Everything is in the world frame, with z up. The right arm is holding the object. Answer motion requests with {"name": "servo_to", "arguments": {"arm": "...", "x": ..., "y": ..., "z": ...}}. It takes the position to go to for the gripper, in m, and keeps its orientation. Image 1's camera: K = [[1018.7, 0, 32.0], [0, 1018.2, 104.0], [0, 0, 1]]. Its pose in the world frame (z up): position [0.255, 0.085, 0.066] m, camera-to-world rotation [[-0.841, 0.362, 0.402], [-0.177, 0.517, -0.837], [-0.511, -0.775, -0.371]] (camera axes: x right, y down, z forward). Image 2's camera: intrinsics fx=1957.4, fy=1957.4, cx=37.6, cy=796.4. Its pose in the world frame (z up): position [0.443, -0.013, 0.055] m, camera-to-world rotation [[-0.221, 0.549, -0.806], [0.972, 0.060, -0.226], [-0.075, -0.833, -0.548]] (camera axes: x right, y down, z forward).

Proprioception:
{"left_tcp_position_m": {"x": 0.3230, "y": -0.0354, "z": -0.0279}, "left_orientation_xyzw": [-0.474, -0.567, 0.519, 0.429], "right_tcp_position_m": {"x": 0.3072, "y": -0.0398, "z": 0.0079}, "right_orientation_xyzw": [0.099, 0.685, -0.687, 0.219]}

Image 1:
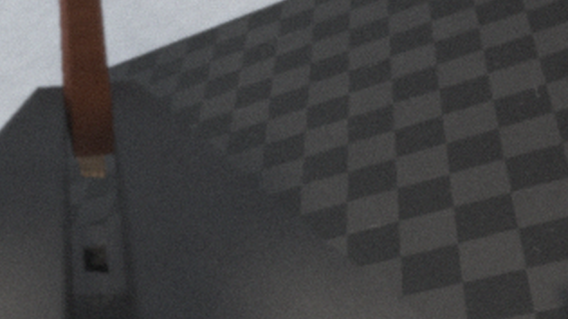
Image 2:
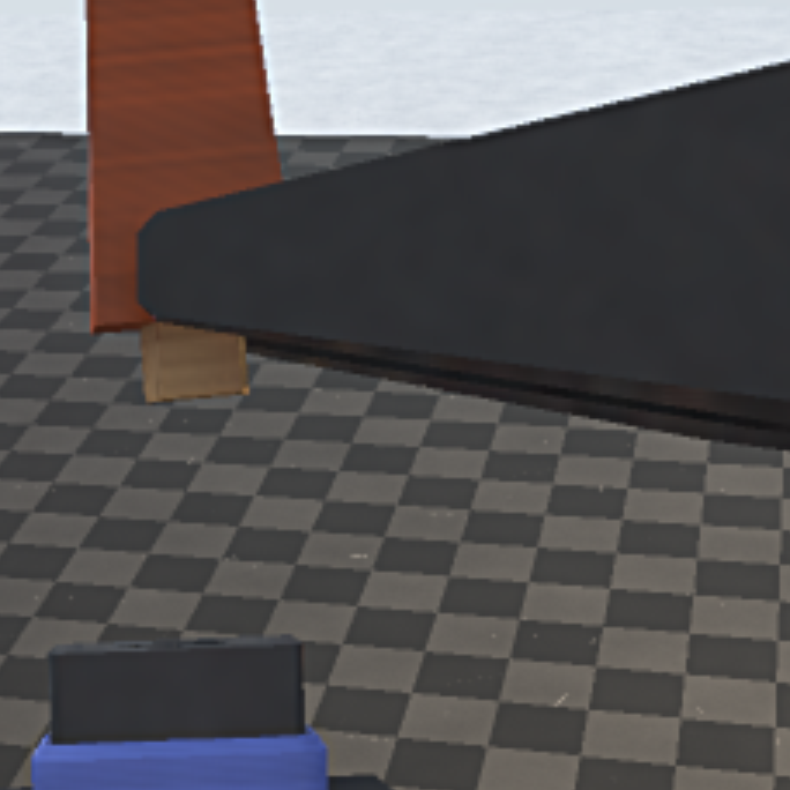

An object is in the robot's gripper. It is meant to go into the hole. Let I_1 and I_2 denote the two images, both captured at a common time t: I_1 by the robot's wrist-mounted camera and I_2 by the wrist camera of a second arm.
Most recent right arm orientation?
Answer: [0.099, 0.685, -0.687, 0.219]

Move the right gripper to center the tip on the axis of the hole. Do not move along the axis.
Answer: {"name": "servo_to", "arguments": {"arm": "right", "x": 0.3079, "y": -0.0422, "z": 0.0080}}

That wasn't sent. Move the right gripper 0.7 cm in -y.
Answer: {"name": "servo_to", "arguments": {"arm": "right", "x": 0.3072, "y": -0.0468, "z": 0.0079}}
